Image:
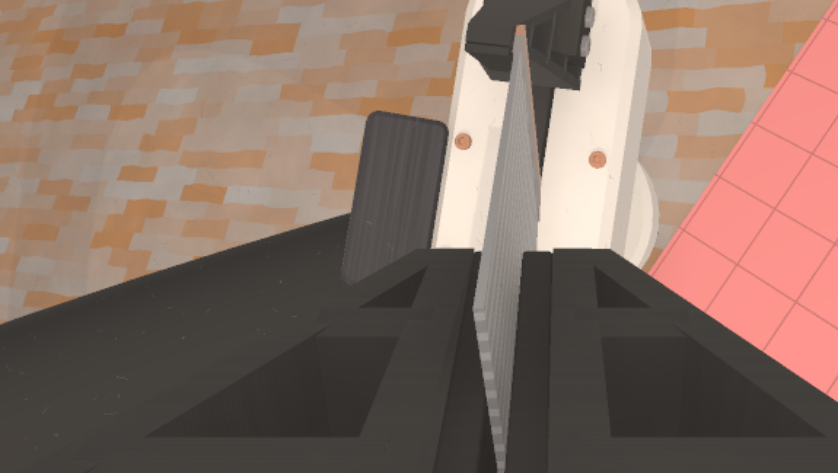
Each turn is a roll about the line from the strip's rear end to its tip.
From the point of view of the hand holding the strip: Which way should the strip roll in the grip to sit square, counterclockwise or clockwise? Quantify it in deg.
4.6° clockwise
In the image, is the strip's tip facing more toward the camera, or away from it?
away
